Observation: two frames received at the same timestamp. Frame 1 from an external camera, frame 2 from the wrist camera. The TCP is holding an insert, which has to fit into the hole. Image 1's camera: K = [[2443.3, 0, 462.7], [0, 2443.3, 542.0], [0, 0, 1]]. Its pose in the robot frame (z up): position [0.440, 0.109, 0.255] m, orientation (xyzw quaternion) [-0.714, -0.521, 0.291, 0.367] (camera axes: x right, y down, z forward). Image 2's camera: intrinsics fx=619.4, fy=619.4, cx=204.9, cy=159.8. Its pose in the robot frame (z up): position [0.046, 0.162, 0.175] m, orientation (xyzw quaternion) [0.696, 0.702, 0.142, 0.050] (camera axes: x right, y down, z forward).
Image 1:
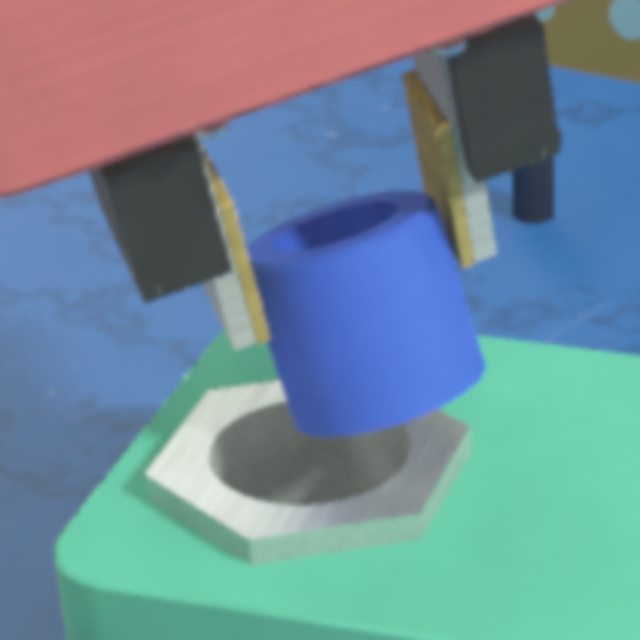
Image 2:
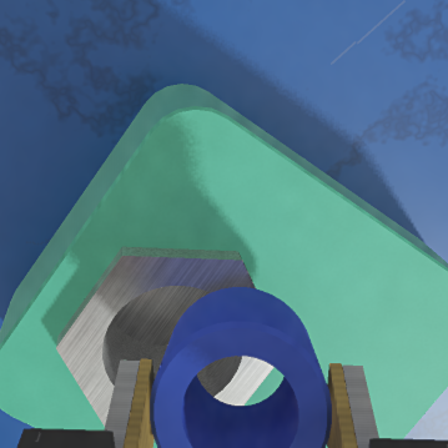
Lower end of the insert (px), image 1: (389, 393)
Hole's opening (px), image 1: (309, 449)
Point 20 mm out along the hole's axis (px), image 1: (300, 336)
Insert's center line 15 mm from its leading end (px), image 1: (361, 304)
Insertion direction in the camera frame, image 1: [0.03, 0.83, 0.56]
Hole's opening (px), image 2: (174, 350)
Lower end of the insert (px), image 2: (240, 359)
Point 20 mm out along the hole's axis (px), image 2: (182, 409)
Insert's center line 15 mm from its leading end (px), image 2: (240, 385)
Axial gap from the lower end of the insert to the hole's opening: 6.7 mm
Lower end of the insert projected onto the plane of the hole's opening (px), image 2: (234, 342)
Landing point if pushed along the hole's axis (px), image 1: (392, 430)
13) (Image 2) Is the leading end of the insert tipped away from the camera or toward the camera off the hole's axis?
Away
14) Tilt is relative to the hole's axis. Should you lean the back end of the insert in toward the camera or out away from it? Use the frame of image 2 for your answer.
away
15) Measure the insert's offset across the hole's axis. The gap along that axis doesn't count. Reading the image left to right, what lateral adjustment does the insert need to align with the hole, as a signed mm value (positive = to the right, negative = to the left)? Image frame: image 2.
-13.5 mm
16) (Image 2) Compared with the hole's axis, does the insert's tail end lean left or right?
Left
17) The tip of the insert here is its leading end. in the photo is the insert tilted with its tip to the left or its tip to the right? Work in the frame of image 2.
right
